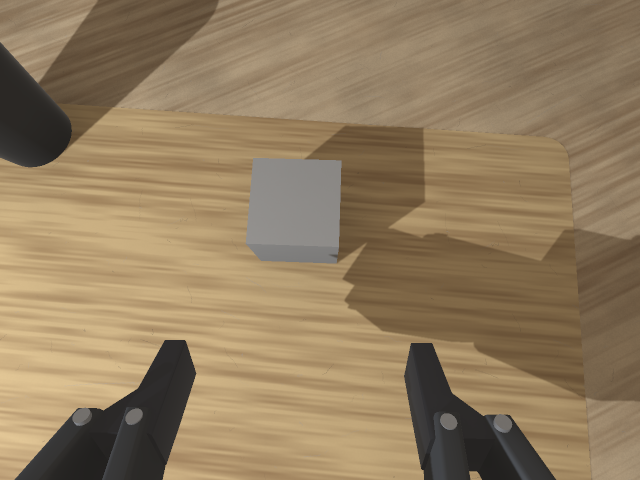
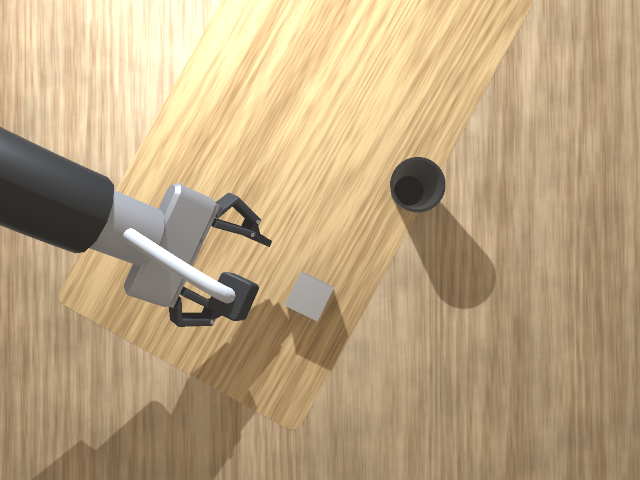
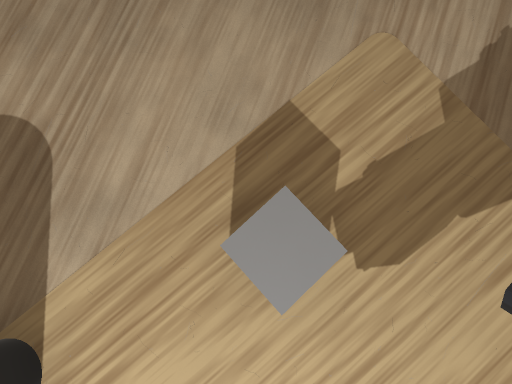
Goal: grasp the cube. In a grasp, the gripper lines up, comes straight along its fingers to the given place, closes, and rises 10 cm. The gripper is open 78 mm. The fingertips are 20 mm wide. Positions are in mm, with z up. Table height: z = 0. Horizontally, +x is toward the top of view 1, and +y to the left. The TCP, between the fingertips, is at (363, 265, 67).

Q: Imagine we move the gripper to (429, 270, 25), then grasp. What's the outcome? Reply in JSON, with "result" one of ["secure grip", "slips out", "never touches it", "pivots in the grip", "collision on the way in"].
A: {"result": "secure grip"}

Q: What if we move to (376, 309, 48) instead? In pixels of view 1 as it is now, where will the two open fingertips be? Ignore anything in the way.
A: (105, 320) and (289, 322)

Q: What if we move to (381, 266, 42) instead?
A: (211, 310) and (390, 312)

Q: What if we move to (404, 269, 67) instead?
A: (189, 246) and (391, 247)
